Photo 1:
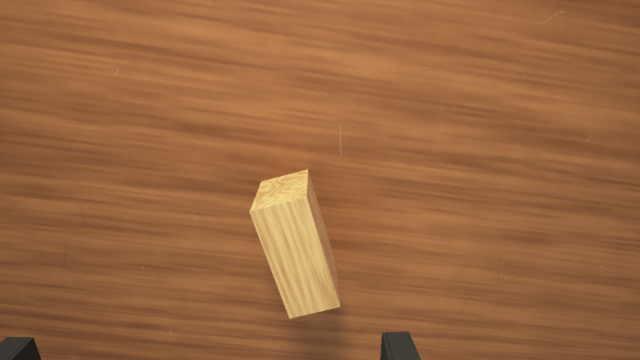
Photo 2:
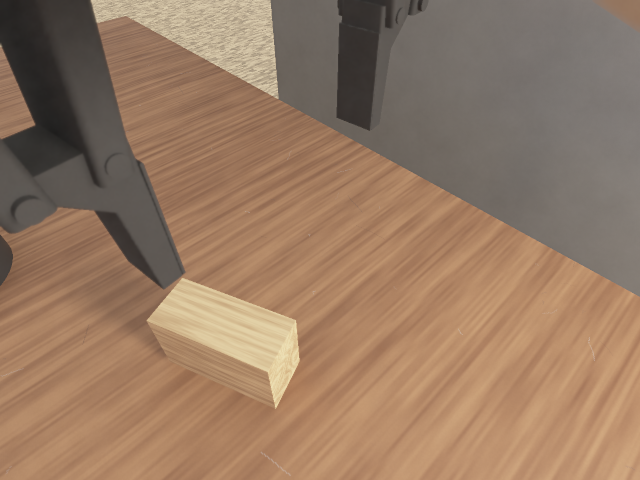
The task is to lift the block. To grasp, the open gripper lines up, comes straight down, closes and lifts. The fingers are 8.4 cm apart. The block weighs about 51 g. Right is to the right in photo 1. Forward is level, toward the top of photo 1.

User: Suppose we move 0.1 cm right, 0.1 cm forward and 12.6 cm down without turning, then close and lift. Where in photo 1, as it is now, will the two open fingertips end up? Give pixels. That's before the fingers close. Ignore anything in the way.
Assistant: (199, 180) and (345, 179)

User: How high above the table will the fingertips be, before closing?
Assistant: 0.9 cm

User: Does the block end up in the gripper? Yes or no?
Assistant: No

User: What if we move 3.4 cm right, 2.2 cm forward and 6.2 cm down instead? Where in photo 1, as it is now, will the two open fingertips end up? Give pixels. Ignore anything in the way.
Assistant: (229, 188) and (443, 186)

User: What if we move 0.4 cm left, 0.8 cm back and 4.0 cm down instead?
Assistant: (117, 287) and (350, 284)
